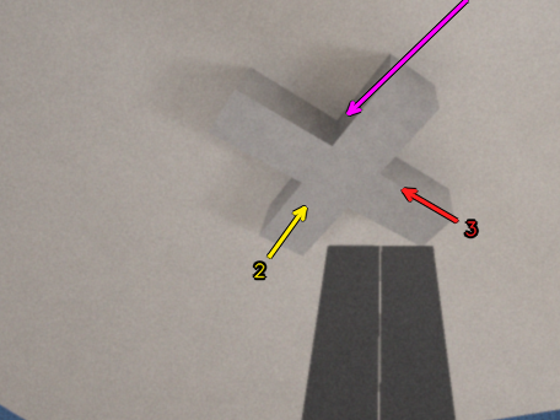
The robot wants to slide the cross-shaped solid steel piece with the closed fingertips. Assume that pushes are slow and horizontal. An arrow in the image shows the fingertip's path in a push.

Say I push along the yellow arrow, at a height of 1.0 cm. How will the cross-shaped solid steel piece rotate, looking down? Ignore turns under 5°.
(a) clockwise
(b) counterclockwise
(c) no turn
c
